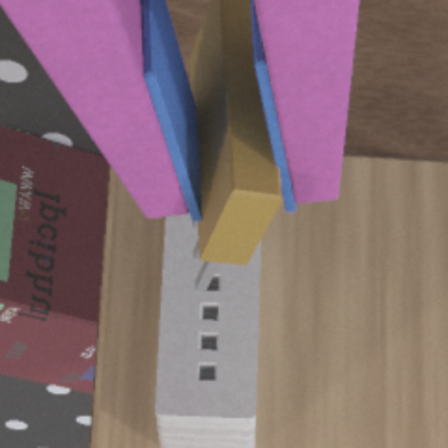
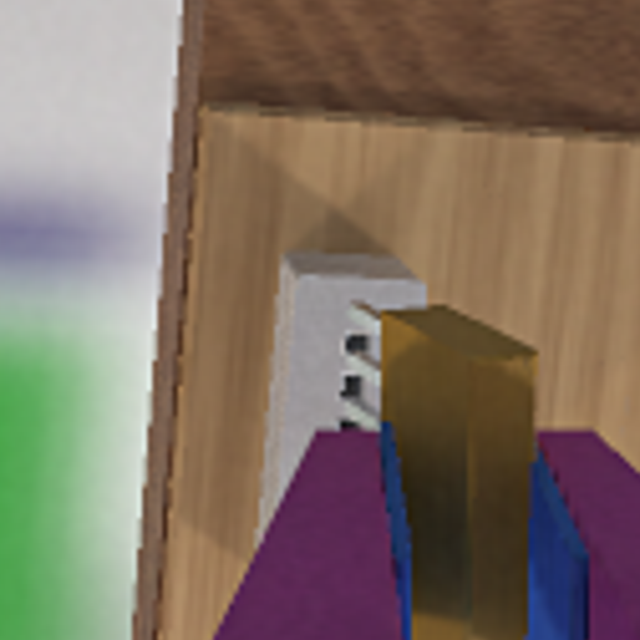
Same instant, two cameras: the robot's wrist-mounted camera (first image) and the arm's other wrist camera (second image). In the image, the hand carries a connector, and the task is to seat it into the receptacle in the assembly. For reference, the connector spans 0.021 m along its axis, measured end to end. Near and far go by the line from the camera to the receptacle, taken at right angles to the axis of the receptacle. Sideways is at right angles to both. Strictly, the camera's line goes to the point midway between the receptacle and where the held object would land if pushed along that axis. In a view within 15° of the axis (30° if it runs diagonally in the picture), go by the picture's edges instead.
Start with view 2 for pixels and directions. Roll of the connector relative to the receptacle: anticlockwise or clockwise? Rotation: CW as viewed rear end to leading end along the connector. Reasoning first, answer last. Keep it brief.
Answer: Across its leading end, its midline runs from [353, 556] to [356, 303]
Matched to the receptacle, that would run from [343, 558] to [366, 302]
So it's rolled about 5° anticlockwise
Answer: anticlockwise
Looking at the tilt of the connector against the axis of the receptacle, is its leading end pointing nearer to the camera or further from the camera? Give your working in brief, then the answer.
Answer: Leading end at [354, 431]
20 mm back along its center line: [496, 537]
If it were straight, that would be at [414, 543]
The difference has a component of 39.7 px further from the camera
At about 16.32 px/mm, that's 39.7 / 16.32 = 2.4 mm
Its rear end leans asin(2.4 / 20) = 7° that way, so its leading end points nearer to the camera
Answer: nearer
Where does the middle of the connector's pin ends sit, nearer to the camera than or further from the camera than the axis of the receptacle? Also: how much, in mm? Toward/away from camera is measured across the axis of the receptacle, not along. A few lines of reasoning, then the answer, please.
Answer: View 2: leading end at [354, 431], receptacle at [347, 453]
View 1: leading end at [196, 209], receptacle at [210, 296]
Let g be the gap along the axis, d the offset away from view 2's camera, and s the offset to the right in view 2
s ≈ 1.3 mm
In view 2 it looks -1.1 mm out along the axis: 0.37 g + 0.93 d - 0.01 s = -1.1
In view 1 it looks 8.7 mm out along the axis: 0.48 g - 0.78 d + 0.41 s = 8.7
Solving: g = 9.2 mm, d = -4.8 mm
Answer: nearer, 4.8 mm
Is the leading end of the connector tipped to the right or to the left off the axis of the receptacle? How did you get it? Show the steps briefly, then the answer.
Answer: Leading end at [354, 431]
20 mm back along its center line: [496, 537]
If it were straight, that would be at [414, 543]
The difference has a component of 76.3 px to the right
At about 17.45 px/mm, that's 76.3 / 17.45 = 4.4 mm
Its rear end leans asin(4.4 / 20) = 13° that way, so its leading end points to the left
Answer: left
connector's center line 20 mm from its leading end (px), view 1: [248, 89]
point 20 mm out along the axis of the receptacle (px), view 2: [399, 558]
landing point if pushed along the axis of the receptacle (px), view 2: [334, 392]
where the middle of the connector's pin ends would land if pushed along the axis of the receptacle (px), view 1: [198, 256]
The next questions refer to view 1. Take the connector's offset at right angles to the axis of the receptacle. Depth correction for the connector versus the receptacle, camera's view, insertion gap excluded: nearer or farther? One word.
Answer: nearer
